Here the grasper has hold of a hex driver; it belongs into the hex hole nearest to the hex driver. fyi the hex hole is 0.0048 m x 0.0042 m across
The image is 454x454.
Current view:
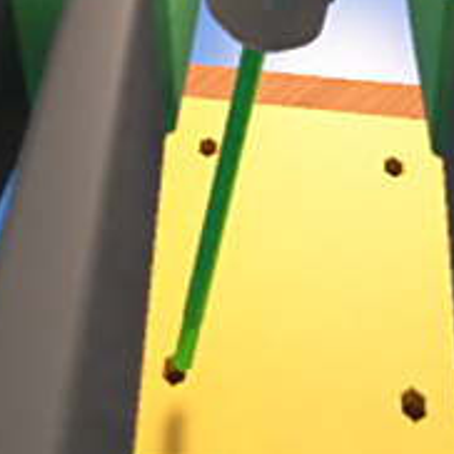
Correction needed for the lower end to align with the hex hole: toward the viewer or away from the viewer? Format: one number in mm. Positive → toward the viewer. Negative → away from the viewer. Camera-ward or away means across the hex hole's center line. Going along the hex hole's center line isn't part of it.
-2
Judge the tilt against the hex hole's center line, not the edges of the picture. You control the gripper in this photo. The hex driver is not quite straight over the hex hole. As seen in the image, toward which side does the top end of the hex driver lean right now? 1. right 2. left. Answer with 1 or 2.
1
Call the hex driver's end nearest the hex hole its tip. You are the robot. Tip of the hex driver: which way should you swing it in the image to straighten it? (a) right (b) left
a
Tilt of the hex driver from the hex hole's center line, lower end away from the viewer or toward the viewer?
toward
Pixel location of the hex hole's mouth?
(174, 370)
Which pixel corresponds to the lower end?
(182, 361)
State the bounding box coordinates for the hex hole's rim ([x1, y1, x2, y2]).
[162, 355, 186, 385]
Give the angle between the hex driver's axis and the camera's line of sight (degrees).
37
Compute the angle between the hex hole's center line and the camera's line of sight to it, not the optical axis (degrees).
27
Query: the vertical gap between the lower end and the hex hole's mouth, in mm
6
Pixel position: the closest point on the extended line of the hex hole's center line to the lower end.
(172, 351)
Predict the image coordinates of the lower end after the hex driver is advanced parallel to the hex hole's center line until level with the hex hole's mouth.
(184, 379)
